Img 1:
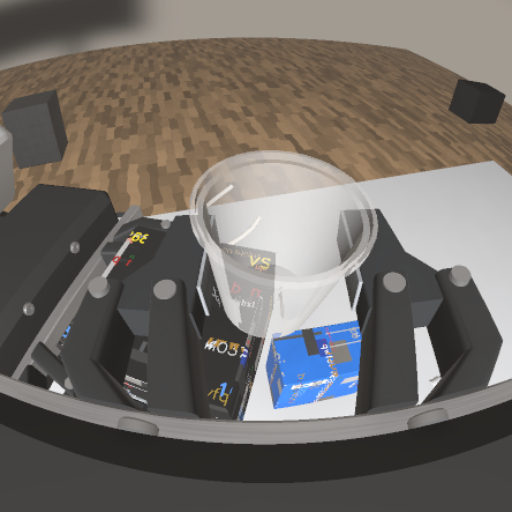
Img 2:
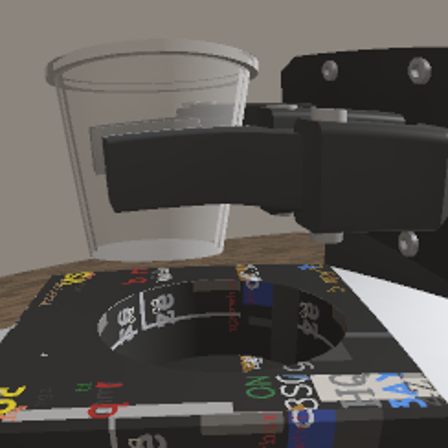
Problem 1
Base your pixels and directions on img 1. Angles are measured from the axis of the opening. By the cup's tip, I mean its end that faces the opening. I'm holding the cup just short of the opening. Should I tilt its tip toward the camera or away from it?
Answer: Toward the camera.

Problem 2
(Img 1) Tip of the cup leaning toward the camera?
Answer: No

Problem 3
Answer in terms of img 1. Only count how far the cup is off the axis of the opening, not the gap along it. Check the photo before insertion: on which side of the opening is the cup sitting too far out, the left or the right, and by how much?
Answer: The right, 30 mm

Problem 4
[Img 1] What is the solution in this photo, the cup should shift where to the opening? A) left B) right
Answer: A

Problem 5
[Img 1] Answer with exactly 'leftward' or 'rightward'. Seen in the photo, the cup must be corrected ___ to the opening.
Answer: leftward

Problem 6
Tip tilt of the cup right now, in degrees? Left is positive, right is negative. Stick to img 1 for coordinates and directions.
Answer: +4°

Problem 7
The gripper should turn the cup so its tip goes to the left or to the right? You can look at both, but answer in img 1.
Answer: So the tip goes to the right.
